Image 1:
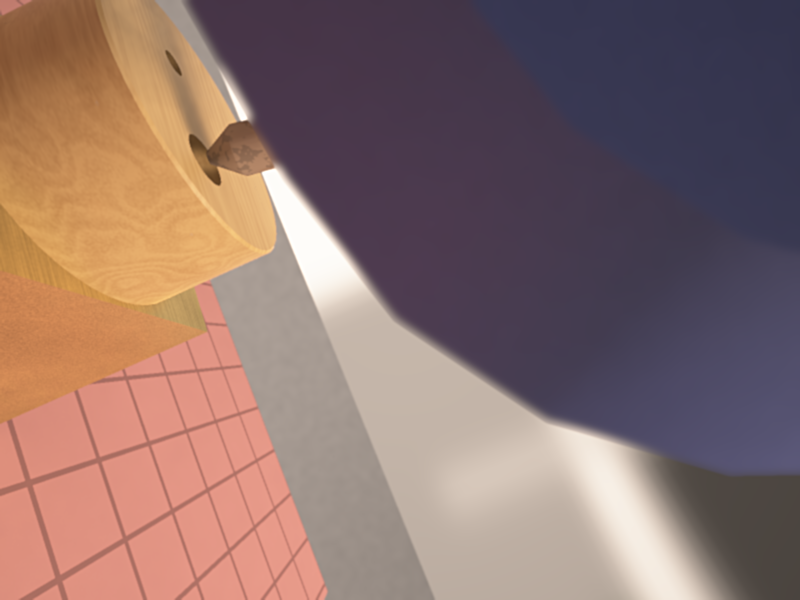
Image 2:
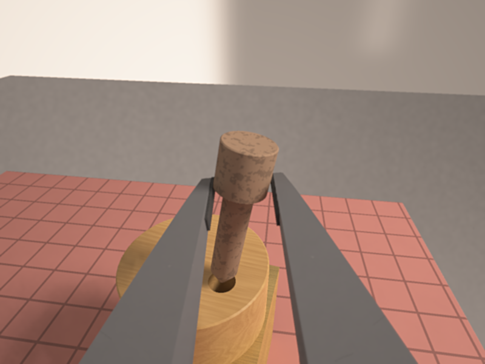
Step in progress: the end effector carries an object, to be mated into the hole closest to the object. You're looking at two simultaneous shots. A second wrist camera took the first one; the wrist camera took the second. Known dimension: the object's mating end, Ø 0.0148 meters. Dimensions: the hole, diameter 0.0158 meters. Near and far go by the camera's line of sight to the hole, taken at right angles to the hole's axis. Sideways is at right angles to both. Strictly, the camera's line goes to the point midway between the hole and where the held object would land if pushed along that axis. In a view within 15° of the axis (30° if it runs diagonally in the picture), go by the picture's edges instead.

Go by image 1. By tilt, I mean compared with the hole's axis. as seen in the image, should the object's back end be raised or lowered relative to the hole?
it should be raised.
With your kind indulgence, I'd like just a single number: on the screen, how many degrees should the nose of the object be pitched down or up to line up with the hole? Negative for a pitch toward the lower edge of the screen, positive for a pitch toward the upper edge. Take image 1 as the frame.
-9°
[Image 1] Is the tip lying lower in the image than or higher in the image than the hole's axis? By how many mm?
higher, 0.1 mm
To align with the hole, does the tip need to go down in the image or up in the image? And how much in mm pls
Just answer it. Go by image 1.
down, 0.1 mm
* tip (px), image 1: (209, 158)
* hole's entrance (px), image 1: (205, 160)
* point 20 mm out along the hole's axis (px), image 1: (267, 131)
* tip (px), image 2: (221, 279)
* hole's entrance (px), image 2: (221, 281)
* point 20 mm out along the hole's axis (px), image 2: (220, 255)
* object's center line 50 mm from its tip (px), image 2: (236, 207)
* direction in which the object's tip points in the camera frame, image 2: [-0.17, 0.85, 0.49]
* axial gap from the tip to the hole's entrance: 1.3 mm
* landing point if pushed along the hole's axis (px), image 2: (221, 281)
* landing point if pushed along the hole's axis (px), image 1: (205, 160)
